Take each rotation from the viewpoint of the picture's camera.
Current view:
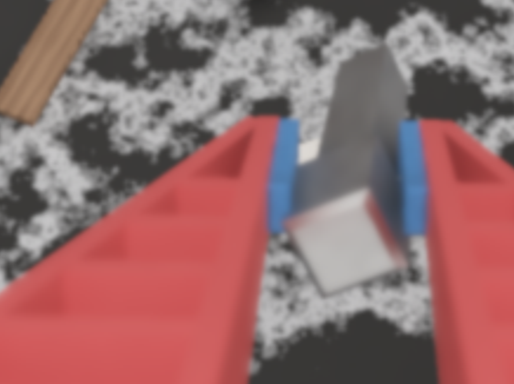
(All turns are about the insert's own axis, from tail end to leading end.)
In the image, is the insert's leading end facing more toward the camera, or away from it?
Away
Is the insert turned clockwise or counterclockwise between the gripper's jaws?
Counterclockwise
